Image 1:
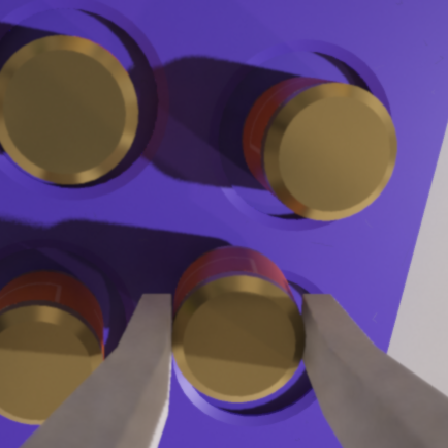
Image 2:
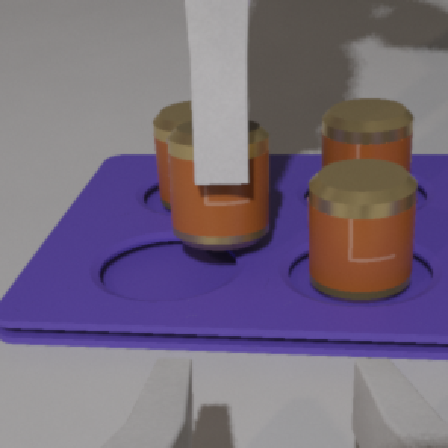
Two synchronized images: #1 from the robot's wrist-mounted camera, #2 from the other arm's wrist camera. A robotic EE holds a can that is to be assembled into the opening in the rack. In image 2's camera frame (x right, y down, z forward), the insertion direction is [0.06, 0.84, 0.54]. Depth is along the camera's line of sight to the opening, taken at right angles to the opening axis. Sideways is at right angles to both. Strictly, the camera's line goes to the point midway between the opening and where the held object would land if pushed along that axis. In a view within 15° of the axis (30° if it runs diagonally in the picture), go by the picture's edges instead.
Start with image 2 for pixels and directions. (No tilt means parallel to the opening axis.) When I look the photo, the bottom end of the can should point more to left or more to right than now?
right

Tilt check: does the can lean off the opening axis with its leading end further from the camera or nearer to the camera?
Nearer

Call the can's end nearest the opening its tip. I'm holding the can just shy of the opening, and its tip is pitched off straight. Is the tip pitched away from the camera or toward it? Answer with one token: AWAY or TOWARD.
TOWARD

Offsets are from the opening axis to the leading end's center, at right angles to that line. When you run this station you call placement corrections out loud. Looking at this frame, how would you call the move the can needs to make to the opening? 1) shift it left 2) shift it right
1

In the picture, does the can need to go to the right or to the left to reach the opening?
It needs to go to the left.

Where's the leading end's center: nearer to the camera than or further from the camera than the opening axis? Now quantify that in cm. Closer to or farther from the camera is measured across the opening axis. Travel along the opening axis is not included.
0.56 cm further

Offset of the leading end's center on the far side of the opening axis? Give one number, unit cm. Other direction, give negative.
0.56
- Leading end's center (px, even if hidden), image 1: (231, 299)
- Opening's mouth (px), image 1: (258, 350)
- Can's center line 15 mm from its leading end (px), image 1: (235, 324)
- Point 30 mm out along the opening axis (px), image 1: (292, 418)
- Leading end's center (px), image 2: (221, 236)
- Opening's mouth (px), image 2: (167, 263)
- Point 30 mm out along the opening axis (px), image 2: (154, 136)
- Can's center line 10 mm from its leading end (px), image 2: (219, 195)
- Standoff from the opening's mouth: 0.30 cm
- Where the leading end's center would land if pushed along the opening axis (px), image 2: (221, 248)
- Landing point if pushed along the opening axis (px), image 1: (229, 294)

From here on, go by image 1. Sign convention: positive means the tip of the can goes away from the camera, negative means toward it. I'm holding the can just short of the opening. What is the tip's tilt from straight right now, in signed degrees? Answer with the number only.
4.5
